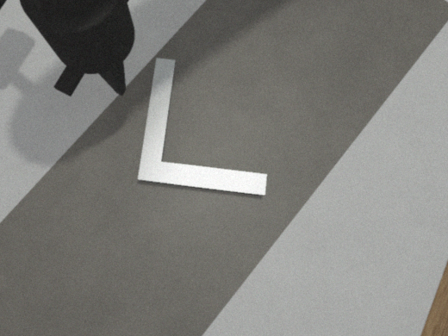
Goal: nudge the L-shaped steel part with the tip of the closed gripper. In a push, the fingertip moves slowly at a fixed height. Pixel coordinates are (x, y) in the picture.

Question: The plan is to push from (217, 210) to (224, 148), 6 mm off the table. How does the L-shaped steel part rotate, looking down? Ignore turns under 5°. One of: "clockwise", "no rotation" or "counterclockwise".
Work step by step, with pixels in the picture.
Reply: In the picture, it goes mostly up.
The center of mass is at (181, 145).
The push's line passes right of the center of mass.
Pushing up, right of the center of mass, turns it counterclockwise.
Answer: counterclockwise
